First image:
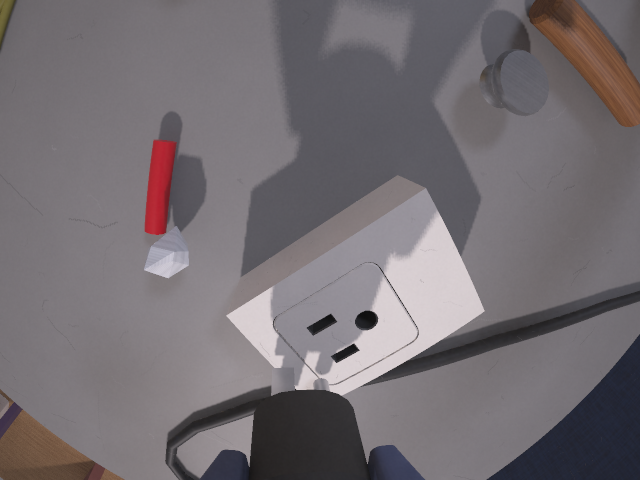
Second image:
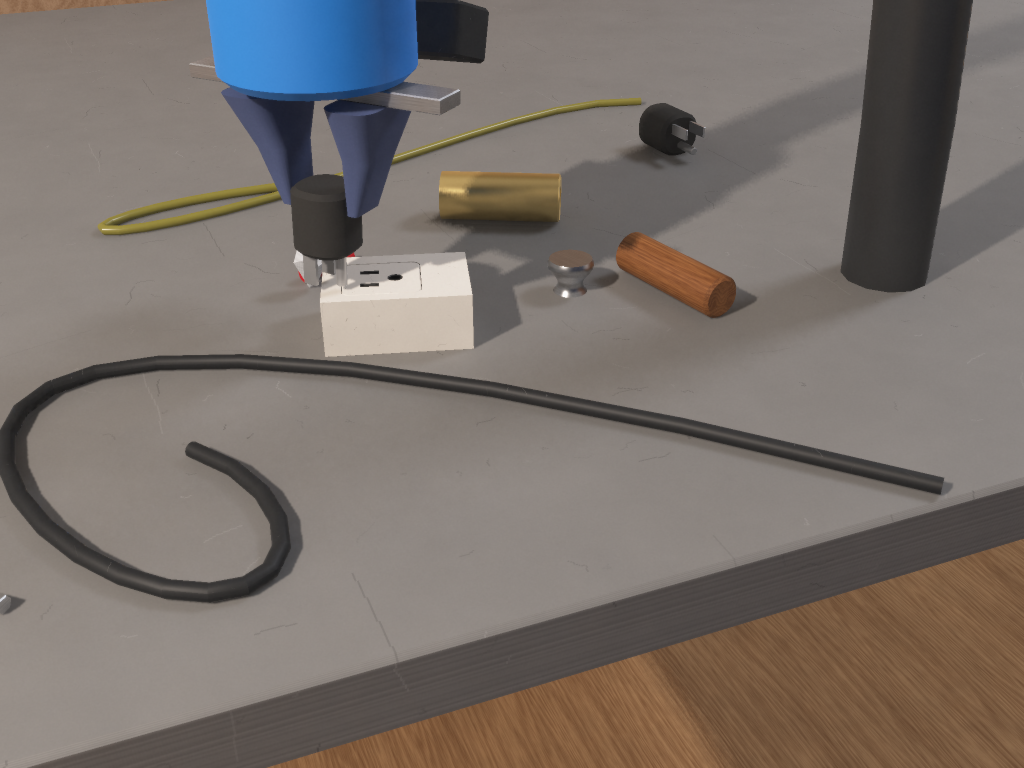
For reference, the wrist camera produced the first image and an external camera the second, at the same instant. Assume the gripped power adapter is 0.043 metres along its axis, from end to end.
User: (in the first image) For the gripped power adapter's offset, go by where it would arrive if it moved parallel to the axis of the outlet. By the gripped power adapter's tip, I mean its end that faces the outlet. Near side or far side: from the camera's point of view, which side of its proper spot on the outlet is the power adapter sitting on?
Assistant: Far side

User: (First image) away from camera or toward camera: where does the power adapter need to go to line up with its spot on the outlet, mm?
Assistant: toward camera, 16.1 mm

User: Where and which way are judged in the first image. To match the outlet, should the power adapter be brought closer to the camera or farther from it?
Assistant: Closer

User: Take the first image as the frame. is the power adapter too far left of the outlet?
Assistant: yes

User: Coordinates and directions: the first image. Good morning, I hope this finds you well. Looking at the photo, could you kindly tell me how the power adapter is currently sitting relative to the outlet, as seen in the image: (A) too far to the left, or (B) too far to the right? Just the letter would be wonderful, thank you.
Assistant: A

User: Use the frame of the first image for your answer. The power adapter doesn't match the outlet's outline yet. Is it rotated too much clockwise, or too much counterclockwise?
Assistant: It's rotated too much clockwise.

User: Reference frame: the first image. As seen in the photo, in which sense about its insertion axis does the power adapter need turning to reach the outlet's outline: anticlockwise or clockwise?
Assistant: anticlockwise

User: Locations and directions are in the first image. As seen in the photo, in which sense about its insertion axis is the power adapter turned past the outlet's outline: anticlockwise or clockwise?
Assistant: clockwise

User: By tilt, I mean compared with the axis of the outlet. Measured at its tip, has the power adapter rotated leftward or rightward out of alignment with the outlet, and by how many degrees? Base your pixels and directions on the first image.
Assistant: Leftward, 2°

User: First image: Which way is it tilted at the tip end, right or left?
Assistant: left
